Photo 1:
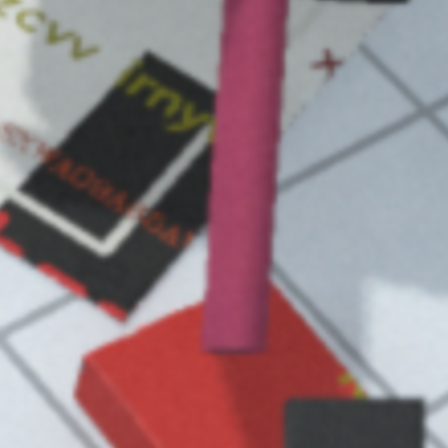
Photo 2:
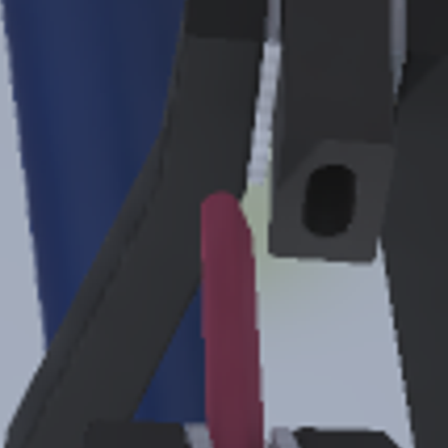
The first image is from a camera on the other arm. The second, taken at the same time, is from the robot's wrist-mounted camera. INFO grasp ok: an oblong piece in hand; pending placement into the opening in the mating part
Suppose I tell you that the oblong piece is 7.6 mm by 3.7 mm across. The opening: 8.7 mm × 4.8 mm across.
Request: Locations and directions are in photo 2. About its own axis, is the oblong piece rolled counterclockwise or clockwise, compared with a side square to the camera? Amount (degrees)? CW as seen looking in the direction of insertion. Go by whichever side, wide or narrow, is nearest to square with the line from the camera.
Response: counterclockwise, 17°
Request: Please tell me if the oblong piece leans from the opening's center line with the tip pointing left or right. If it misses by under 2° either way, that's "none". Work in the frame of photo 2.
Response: left
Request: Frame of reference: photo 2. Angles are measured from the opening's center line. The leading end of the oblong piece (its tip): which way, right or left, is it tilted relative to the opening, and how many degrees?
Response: Left, 4°
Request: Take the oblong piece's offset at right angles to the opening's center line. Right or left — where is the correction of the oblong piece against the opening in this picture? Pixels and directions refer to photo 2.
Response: Right
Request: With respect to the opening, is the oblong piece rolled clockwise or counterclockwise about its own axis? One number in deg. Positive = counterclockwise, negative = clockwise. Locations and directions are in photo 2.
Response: 23
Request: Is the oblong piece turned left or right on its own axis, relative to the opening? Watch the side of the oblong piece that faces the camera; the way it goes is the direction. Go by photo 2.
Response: left
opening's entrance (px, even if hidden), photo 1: (350, 401)
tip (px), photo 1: (233, 351)
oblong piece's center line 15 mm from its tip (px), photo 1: (245, 165)
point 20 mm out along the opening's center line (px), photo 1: (353, 153)
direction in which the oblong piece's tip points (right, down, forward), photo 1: [-0.06, 0.99, 0.09]
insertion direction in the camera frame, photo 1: [0.00, 0.99, 0.10]
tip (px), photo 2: (227, 223)
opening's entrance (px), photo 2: (330, 202)
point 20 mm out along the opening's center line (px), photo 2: (330, 345)
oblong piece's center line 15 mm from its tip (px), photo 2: (231, 330)
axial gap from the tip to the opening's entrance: 4 mm
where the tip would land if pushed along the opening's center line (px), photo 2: (228, 196)
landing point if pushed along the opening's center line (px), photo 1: (233, 401)
